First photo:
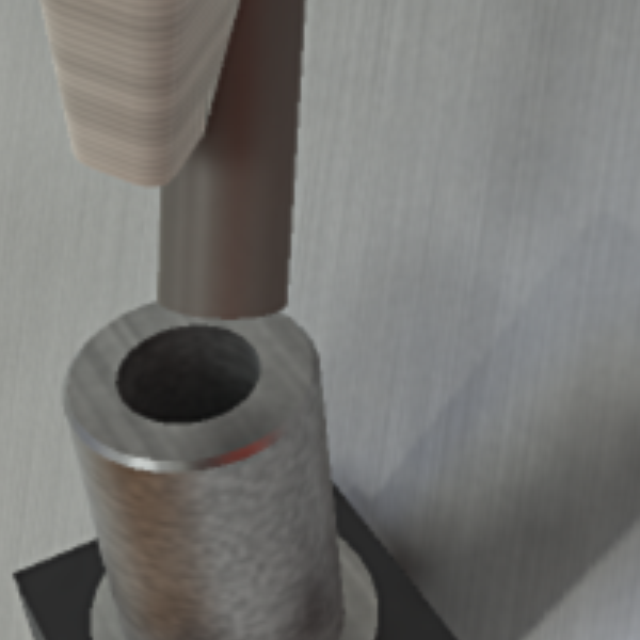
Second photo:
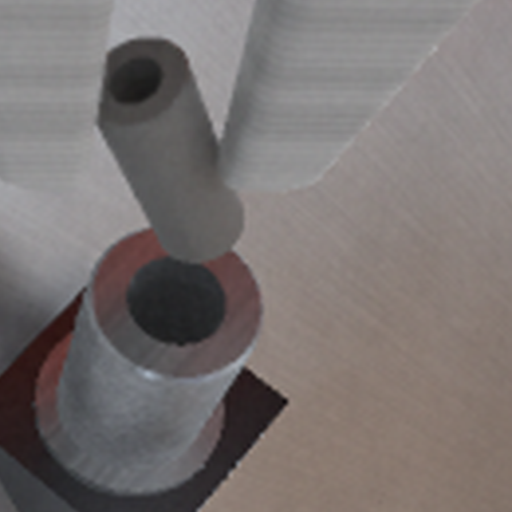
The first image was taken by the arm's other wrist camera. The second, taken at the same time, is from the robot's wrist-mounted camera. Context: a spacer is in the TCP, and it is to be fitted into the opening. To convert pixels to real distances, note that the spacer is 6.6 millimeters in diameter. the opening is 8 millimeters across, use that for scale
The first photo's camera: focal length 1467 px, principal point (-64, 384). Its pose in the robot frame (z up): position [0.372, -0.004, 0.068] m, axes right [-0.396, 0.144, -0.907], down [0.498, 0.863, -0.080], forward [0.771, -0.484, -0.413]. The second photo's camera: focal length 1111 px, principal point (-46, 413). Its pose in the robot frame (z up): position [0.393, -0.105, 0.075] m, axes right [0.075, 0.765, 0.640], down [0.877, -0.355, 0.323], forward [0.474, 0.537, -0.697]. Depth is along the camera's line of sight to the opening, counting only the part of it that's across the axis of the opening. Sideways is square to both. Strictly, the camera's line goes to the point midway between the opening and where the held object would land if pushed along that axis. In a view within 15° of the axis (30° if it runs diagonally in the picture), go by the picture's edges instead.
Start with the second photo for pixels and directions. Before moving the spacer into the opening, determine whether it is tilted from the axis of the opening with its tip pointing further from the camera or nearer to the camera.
Further

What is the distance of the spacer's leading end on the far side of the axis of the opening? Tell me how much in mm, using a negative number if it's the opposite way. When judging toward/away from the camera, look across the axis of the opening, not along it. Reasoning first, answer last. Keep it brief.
The second photo: tip at (200, 223), opening at (176, 300)
The first photo: tip at (221, 300), opening at (187, 373)
Let g be the gap along the axis, d the offset away from the second photo's camera, and s the offset to the right in the second photo
s ≈ -0.7 mm
In the second photo it looks 5.9 mm out along the axis: 0.51 g + 0.86 d + 0.01 s = 5.9
In the first photo it looks 3.3 mm out along the axis: 0.74 g - 0.56 d - 0.38 s = 3.3
Solving: g = 6.4 mm, d = 3.1 mm
Final answer: 3.1

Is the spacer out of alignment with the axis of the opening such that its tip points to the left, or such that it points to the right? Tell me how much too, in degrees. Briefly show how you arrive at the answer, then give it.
Tip at (200, 223)
10 mm back along its center line: (168, 153)
If it were straight, that would be at (235, 143)
The difference has a component of 57.5 px to the left
At about 15.08 px/mm, that's 57.5 / 15.08 = 3.8 mm
Its rear end leans asin(3.8 / 10) = 22° that way, so its tip points to the right
Final answer: Right, 22°

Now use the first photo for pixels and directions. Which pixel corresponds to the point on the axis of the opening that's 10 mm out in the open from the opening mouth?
(161, 229)

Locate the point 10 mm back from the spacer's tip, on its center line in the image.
(230, 102)

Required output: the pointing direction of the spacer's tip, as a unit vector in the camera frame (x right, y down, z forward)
[0.02, 0.94, 0.34]

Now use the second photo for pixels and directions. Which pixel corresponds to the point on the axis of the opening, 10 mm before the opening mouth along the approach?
(207, 234)

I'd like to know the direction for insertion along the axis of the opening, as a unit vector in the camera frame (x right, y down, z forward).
[-0.03, 0.37, 0.93]

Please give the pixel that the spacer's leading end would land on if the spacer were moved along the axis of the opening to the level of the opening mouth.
(181, 266)

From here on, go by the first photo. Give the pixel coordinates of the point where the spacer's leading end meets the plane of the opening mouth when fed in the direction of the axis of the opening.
(235, 391)

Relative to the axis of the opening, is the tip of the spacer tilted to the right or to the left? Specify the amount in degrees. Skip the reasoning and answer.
Left, 11°

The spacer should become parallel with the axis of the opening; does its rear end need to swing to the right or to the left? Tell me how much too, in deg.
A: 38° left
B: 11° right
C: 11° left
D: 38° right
C

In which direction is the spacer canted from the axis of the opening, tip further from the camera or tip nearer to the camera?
Nearer

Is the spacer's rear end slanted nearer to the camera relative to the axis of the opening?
No
